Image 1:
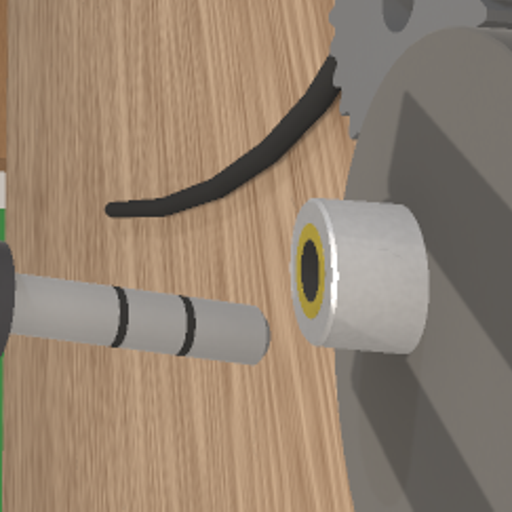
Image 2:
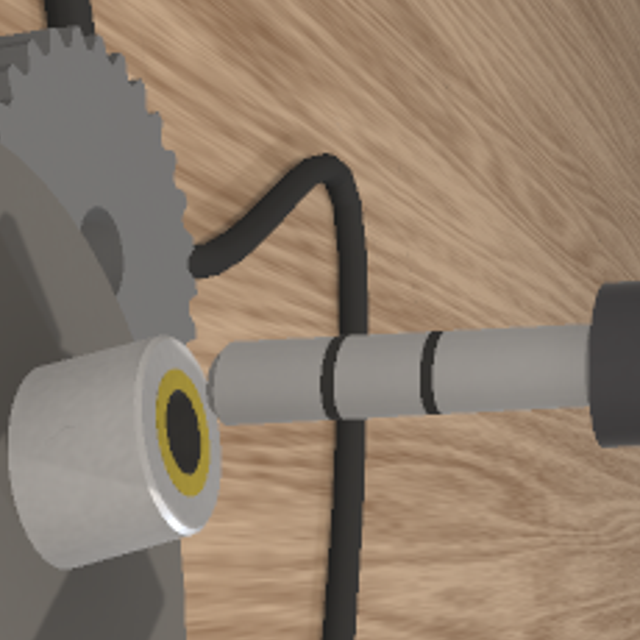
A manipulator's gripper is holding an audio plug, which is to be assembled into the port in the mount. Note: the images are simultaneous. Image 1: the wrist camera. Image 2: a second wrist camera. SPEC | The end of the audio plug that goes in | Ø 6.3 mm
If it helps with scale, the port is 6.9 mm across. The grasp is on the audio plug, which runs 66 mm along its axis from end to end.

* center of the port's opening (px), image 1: x=310, y=270
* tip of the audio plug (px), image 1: x=260, y=336
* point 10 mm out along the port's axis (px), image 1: x=218, y=263
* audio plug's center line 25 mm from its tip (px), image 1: x=42, y=306
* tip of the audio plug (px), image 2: x=219, y=383
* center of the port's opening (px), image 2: x=183, y=432
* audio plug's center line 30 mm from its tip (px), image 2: x=605, y=364
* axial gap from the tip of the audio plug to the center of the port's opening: 5.8 mm
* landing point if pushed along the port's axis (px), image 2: x=142, y=404
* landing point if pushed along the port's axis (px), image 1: x=314, y=341
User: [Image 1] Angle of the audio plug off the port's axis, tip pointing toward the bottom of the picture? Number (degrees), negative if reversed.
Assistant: 3
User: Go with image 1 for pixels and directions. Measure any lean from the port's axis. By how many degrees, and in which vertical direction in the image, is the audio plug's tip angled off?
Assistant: 3° down
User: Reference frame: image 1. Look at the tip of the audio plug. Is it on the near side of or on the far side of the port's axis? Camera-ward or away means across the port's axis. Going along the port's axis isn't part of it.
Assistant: near side
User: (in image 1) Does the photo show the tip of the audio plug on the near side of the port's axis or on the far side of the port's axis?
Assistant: near side
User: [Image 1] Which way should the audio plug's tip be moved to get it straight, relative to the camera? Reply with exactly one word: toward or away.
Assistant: toward
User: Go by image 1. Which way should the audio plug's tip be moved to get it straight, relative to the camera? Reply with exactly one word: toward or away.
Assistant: toward
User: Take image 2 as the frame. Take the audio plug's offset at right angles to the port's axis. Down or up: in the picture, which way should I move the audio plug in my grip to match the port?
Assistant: down
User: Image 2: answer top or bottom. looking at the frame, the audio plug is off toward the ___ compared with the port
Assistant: top
